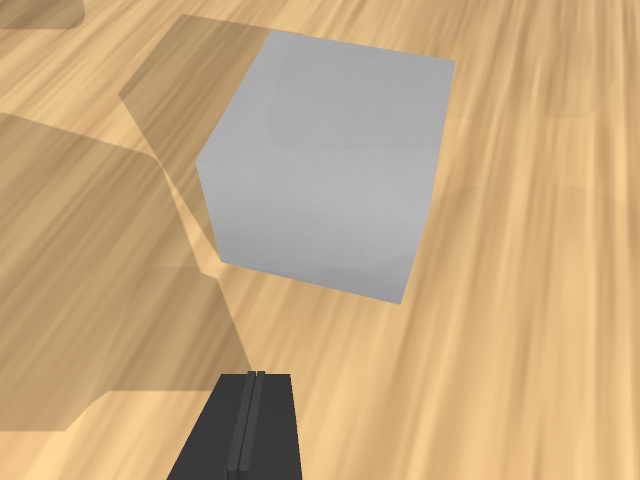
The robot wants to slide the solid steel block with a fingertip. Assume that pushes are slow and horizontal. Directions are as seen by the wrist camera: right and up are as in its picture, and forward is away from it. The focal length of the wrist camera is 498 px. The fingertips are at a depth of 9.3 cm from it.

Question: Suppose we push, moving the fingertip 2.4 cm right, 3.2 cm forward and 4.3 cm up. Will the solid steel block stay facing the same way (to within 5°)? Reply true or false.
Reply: false

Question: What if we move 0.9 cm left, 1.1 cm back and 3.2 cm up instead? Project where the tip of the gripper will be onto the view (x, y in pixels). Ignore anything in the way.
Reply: (191, 225)

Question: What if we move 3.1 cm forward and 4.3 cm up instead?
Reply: (273, 186)
